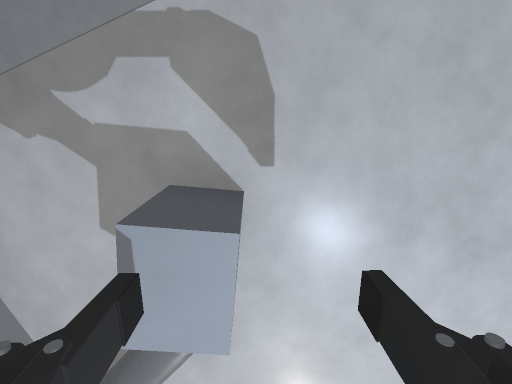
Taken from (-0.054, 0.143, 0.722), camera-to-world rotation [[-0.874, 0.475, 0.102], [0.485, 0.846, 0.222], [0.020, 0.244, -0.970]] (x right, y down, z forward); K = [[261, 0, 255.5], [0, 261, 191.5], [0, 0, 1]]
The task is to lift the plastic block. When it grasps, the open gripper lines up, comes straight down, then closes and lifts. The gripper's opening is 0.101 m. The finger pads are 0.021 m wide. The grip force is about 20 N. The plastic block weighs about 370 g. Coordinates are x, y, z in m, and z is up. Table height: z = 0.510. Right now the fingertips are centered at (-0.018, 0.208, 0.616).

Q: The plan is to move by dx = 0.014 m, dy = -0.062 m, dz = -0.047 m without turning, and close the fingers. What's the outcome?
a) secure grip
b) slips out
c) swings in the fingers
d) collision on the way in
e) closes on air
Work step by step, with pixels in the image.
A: Open fingertips: (93, 172) and (265, 172)
Their height above the table: 0.058 m
Way in: clear.
Between the pads: nothing. They close 0.010 m to the side of it.
Answer: e

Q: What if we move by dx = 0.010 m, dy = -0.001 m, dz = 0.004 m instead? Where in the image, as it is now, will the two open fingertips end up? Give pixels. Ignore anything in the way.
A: (117, 306) and (341, 303)

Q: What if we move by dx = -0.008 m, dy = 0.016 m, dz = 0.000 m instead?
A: (176, 311) and (389, 308)
